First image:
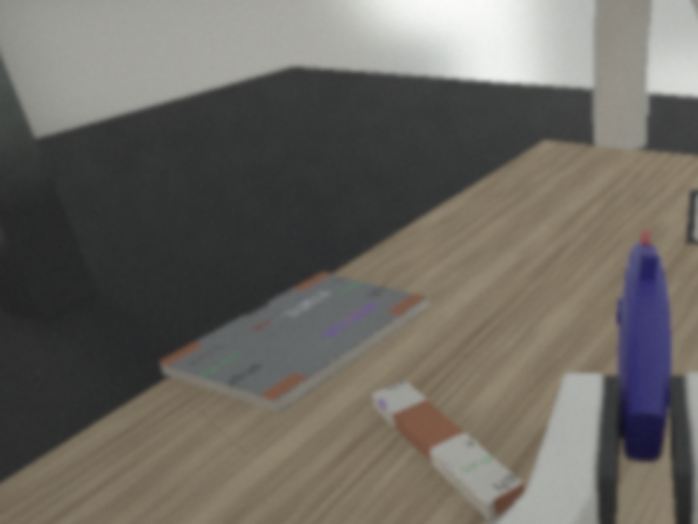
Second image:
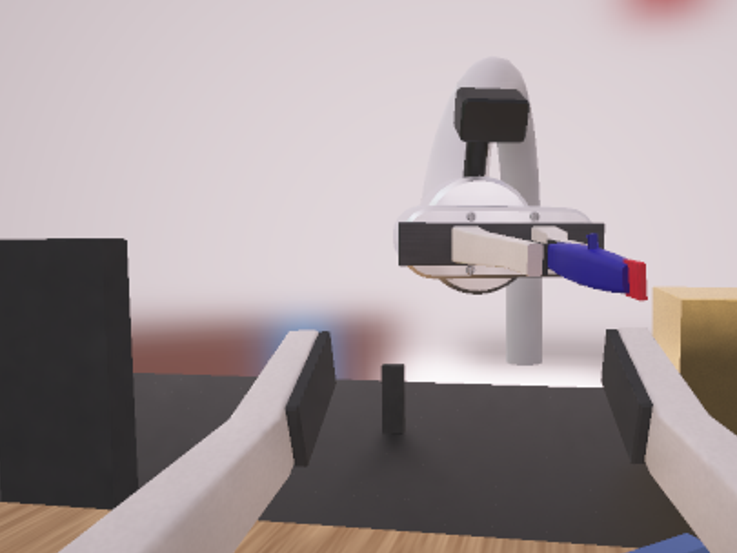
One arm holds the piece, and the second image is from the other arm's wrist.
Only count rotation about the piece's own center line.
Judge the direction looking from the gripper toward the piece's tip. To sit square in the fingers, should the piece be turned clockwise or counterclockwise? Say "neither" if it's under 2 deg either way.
counterclockwise
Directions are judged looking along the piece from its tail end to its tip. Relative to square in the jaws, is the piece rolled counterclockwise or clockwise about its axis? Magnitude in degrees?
clockwise, 6.9 deg
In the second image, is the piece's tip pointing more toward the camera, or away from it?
toward
